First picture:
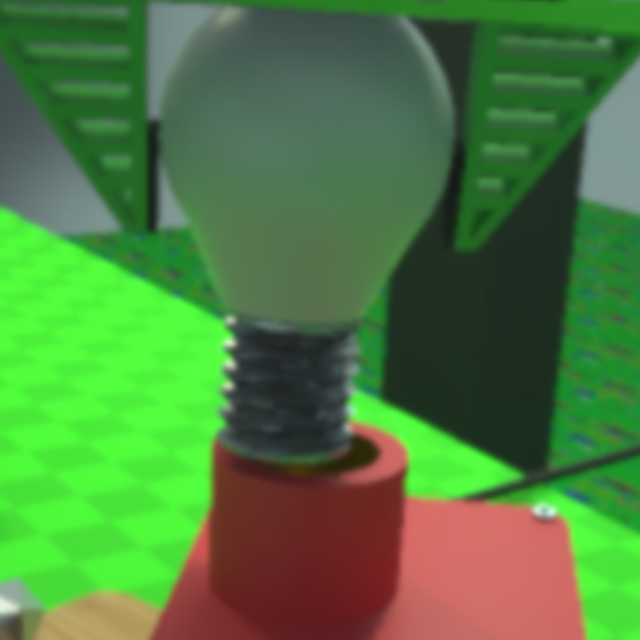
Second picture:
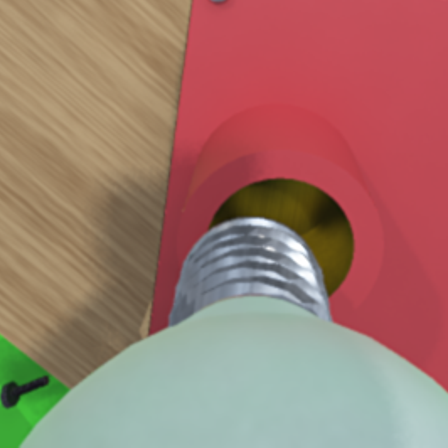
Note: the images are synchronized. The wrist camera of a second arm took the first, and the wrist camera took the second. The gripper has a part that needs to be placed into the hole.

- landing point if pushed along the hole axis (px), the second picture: (250, 272)
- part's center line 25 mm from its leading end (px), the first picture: (293, 313)
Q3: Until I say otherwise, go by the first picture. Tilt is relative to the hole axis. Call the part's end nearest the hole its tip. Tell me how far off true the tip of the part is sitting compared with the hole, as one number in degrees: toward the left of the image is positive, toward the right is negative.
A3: 2°
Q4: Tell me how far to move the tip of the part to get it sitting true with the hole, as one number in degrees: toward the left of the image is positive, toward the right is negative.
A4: -2°
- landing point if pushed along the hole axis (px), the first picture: (282, 457)
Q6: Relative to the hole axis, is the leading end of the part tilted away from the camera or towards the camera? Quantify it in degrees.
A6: towards, 4°
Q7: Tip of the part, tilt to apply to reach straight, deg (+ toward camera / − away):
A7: -4°
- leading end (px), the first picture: (283, 444)
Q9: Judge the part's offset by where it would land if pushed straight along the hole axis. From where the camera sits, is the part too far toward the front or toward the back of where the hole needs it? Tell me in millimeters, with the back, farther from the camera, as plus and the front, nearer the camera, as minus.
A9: -5 mm
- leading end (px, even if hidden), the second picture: (250, 281)
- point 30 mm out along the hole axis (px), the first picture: (318, 296)
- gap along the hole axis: 3 mm
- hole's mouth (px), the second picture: (280, 247)
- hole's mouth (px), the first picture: (310, 448)
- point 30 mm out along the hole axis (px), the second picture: (287, 372)
